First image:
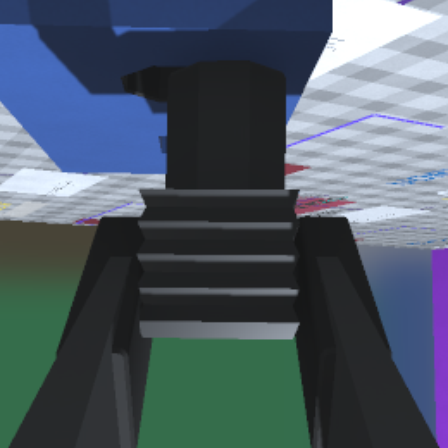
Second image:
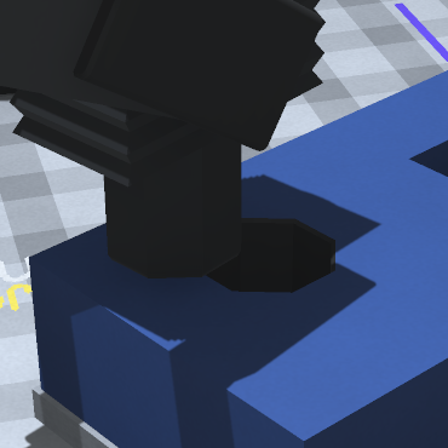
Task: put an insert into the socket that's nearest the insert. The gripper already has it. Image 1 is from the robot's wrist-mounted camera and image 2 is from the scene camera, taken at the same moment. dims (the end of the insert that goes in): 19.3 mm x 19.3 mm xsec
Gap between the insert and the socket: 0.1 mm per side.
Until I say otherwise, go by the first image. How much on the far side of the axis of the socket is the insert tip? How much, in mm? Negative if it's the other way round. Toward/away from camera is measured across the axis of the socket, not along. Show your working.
The first image: leading end at [228, 80], socket at [179, 85]
The second image: leading end at [173, 243], socket at [264, 253]
Let g be the gap along the axis, d the offset away from the first image's camera, and s the offset to the right in the first image
s ≈ 8.6 mm
In the first image it looks -1.2 mm out along the axis: 0.95 g + 0.31 d - 0.01 s = -1.2
In the second image it looks -13.3 mm across the axis (right is positive): 0.72 d - 0.7 s = -13.3
Solving: g = 2.1 mm, d = -10.1 mm
So: -10.1
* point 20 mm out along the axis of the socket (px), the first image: [178, 193]
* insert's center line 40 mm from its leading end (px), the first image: [224, 317]
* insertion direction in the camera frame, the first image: [0.00, -0.99, 0.11]
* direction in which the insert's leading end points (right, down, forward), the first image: [0.01, -0.99, 0.11]
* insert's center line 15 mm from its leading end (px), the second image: [171, 153]
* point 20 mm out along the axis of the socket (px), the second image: [266, 132]
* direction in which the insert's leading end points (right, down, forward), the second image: [0.05, 0.81, 0.58]
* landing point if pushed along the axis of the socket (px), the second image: [174, 256]
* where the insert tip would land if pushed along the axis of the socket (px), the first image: [228, 67]
